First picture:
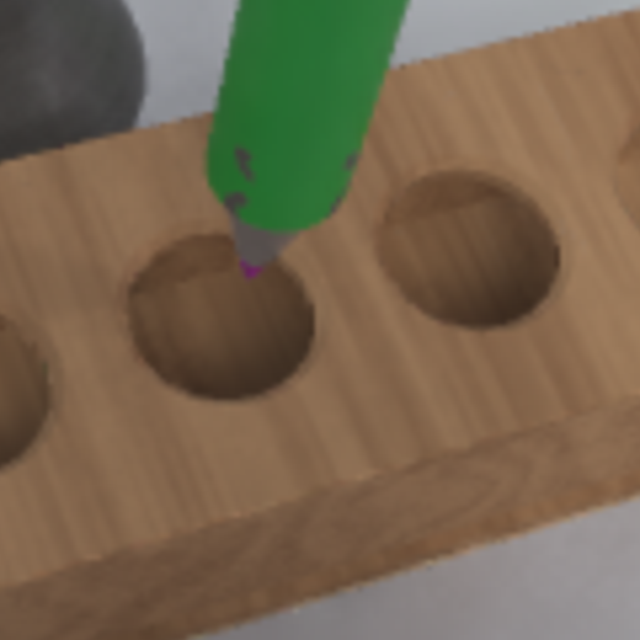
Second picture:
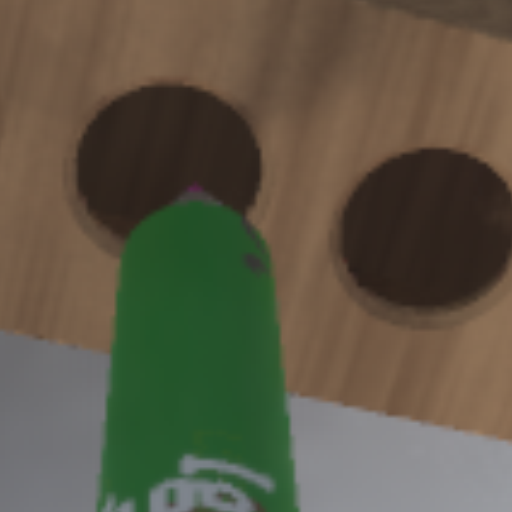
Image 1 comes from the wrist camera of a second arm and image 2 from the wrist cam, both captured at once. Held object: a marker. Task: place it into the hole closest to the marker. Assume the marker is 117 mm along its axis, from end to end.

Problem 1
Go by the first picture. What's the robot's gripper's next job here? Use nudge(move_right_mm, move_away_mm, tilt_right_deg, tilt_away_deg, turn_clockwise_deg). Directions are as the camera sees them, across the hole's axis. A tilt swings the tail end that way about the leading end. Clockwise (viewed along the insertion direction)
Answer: nudge(-1.9, -2.5, 0, 0, 0)
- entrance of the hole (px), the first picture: [222, 309]
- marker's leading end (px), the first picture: [249, 272]
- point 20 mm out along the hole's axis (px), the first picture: [245, 220]
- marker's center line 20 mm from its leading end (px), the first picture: [274, 181]
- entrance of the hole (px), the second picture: [168, 176]
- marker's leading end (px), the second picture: [195, 191]
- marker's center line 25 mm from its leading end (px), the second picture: [196, 281]
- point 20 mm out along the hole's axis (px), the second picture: [166, 242]
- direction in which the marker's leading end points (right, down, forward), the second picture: [0.02, -0.46, 0.89]
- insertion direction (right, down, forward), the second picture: [0.02, -0.46, 0.89]
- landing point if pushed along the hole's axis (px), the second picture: [195, 174]
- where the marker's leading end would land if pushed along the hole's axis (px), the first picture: [243, 296]
